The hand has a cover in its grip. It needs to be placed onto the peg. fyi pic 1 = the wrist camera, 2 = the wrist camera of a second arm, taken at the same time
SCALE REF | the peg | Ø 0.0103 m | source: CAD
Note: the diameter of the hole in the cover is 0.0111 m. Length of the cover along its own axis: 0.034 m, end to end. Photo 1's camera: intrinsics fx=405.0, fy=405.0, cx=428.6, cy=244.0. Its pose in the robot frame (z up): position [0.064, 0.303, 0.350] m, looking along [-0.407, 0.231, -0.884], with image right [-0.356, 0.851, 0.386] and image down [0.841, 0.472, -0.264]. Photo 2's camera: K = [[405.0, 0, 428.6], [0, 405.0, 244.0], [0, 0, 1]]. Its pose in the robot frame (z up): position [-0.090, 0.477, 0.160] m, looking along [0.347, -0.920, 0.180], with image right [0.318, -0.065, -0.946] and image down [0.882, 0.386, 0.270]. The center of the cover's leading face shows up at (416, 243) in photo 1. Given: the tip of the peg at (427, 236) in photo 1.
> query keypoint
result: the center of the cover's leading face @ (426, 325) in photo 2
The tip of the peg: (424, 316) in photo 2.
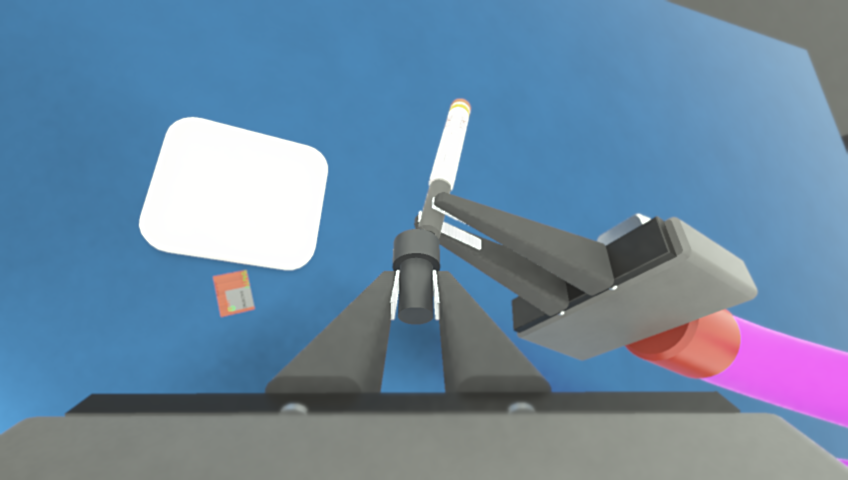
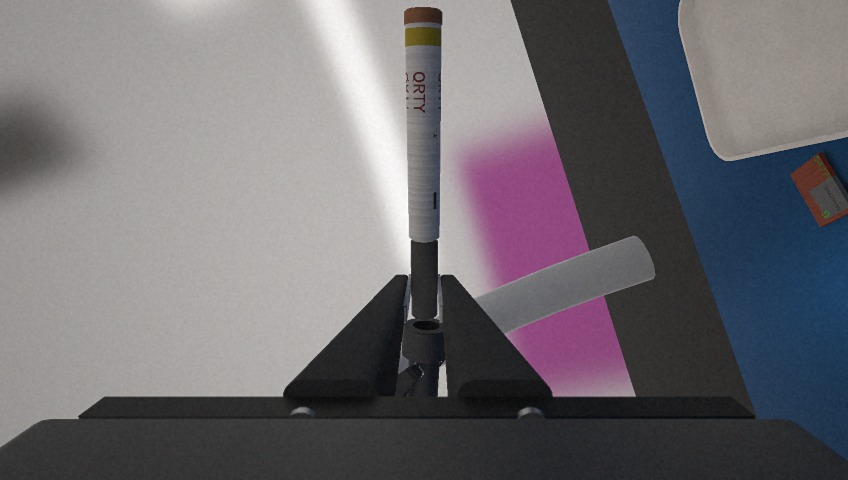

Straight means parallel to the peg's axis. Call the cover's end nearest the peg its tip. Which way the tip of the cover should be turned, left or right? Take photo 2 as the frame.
It should be turned to the left.

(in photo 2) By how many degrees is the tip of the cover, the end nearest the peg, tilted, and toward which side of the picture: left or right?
3° to the right
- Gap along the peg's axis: 6.4 mm
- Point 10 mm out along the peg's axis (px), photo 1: (423, 253)
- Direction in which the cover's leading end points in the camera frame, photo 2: [0.05, -0.99, -0.16]
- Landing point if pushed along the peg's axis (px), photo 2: (426, 311)
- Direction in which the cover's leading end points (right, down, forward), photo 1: [-0.01, -0.78, 0.62]
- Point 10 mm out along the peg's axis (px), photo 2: (424, 338)

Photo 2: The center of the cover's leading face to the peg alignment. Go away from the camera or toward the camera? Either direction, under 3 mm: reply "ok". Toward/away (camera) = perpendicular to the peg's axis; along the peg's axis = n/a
Toward
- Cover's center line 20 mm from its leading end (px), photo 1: (416, 284)
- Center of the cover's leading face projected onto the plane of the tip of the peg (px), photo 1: (419, 232)

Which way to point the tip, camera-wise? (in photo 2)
Toward the camera.

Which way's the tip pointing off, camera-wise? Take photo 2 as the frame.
Away from the camera.
